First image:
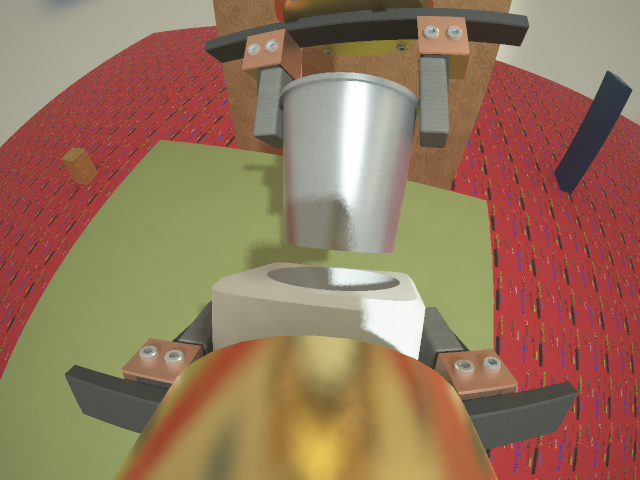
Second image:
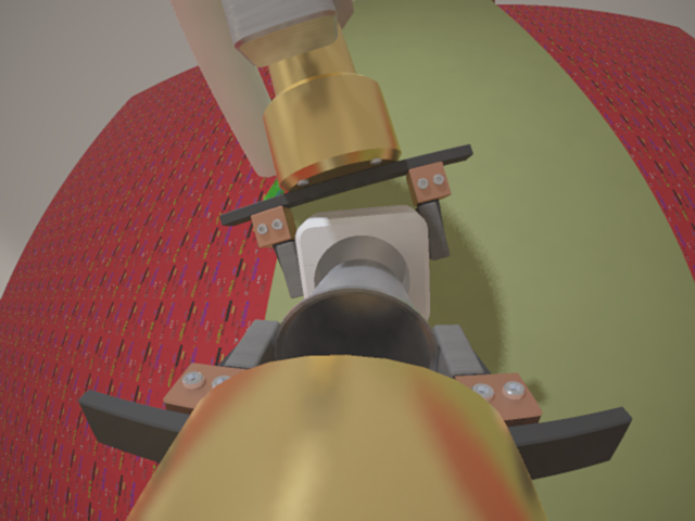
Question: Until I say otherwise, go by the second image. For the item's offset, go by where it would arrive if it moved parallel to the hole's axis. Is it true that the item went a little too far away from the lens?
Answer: Yes
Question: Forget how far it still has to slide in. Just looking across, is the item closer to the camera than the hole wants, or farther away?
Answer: farther away
